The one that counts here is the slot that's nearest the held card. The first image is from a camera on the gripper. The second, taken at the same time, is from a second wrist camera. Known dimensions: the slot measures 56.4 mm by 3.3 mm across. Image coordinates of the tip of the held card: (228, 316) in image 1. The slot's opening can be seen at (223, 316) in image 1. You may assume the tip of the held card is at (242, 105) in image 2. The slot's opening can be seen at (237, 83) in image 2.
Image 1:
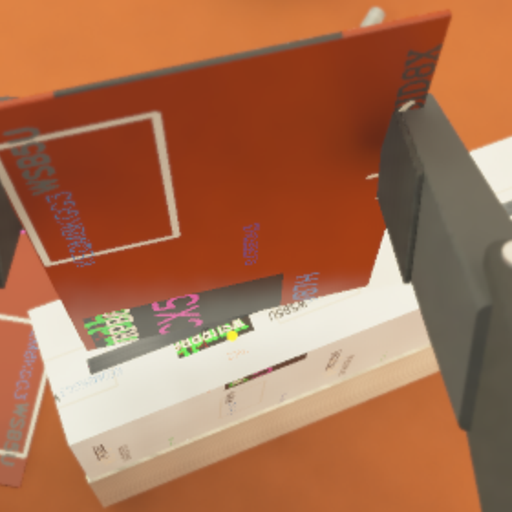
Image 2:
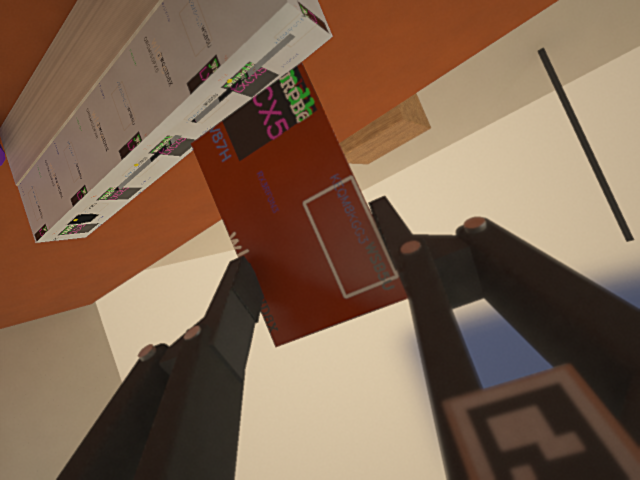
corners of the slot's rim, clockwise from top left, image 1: (85, 359), (348, 261), (355, 275), (90, 375)
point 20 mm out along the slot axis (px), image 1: (226, 280)
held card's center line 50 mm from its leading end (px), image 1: (222, 202)
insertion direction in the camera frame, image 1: [-0.02, 0.50, 0.87]
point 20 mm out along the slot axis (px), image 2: (256, 131)
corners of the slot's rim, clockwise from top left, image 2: (190, 121), (290, 33), (295, 36), (196, 123)
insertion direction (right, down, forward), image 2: [-0.36, -0.93, 0.08]
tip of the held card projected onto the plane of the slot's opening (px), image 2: (232, 80)
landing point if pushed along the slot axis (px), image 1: (227, 333)

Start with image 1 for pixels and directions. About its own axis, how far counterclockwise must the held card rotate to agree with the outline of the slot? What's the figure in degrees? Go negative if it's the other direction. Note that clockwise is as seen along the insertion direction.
9

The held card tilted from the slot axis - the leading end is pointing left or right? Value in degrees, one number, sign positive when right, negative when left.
2

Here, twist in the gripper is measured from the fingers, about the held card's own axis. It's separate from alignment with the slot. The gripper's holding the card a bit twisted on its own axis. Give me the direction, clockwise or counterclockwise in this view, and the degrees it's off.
Counterclockwise, 12°

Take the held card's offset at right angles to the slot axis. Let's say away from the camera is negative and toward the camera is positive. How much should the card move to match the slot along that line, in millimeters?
-3.5 mm

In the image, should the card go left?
Yes
